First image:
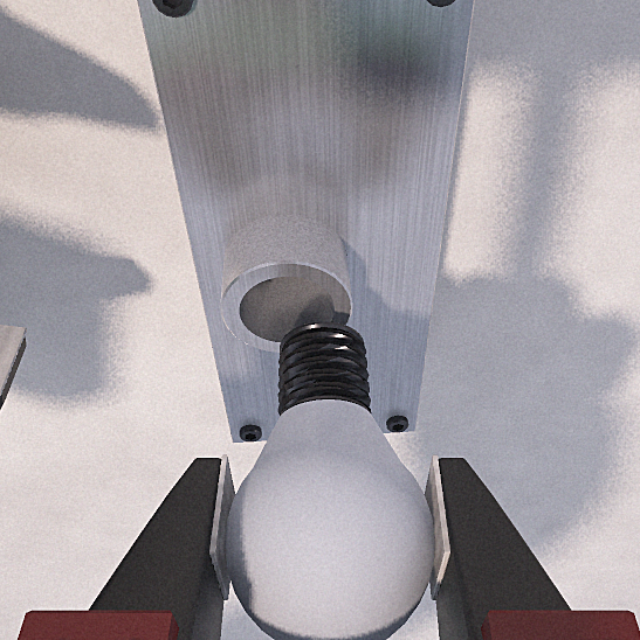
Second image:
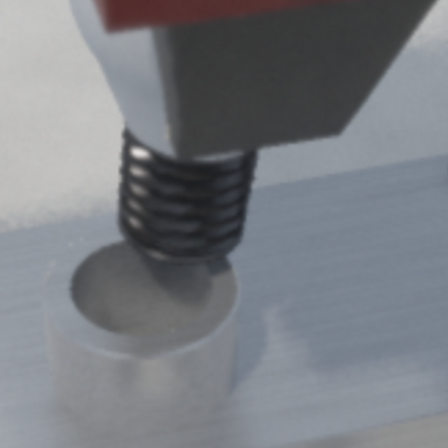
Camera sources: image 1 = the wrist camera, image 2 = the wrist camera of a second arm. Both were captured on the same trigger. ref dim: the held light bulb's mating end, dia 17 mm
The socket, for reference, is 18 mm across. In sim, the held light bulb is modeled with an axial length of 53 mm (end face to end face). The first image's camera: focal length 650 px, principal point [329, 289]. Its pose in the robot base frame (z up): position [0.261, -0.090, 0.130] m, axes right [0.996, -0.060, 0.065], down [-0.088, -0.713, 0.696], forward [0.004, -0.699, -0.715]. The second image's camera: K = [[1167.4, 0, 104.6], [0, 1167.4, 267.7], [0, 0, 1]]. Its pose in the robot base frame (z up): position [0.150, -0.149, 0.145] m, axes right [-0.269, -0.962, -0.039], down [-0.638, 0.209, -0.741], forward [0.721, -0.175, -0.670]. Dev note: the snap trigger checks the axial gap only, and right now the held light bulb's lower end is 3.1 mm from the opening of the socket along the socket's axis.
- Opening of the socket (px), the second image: [141, 285]
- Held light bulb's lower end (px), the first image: [322, 345]
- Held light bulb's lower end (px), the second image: [179, 225]
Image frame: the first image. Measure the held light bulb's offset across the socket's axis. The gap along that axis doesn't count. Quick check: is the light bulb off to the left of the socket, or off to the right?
It's off to the right.
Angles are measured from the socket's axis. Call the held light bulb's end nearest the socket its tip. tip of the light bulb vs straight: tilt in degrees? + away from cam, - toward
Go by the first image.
-5.6°
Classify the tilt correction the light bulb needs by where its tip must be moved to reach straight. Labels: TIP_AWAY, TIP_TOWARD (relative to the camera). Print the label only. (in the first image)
TIP_AWAY
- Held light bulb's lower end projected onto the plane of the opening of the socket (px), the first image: [321, 333]
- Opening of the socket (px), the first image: [287, 311]
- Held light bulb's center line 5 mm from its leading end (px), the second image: [183, 195]
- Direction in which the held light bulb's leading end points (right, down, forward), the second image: [-0.06, 0.74, 0.67]
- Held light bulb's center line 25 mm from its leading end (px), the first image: [327, 466]
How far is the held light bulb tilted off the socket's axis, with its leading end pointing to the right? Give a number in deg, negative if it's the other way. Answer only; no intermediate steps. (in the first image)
1.4
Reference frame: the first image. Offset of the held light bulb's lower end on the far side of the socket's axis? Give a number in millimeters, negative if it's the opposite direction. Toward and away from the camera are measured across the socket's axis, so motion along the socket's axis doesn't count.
6.7
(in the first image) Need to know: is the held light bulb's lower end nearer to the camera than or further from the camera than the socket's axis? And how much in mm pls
Further, 6.7 mm
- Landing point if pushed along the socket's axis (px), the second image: [179, 244]
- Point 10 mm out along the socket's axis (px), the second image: [139, 224]
